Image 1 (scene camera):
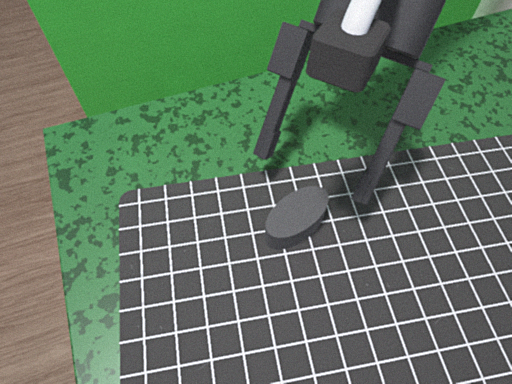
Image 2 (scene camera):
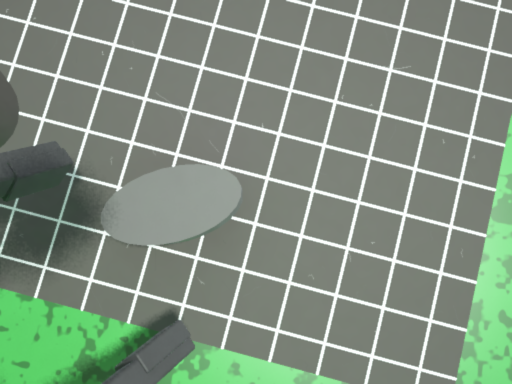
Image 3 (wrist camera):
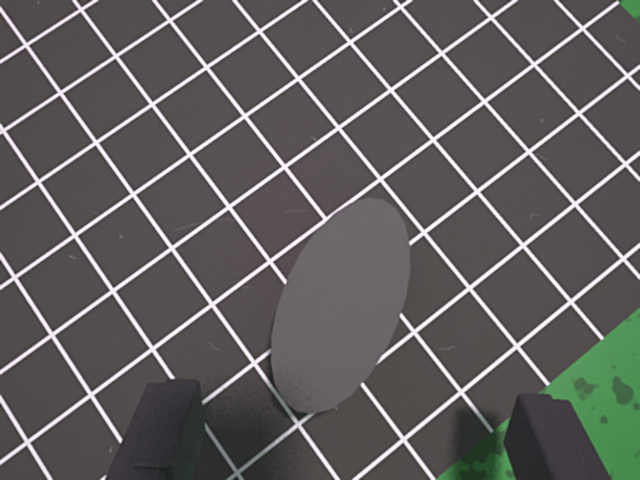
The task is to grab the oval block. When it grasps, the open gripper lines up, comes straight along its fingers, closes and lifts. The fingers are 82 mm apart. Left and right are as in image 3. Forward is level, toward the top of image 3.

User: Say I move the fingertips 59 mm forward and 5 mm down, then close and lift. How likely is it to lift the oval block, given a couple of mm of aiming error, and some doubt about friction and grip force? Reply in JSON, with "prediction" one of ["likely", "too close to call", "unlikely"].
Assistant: {"prediction": "unlikely"}

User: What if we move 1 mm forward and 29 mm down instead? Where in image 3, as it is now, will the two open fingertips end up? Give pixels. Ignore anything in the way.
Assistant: [224, 390] and [475, 400]

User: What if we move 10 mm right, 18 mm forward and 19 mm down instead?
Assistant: [250, 336] and [512, 346]

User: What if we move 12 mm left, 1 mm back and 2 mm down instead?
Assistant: [161, 408] and [464, 421]

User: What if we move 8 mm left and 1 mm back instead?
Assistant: [171, 411] and [478, 423]
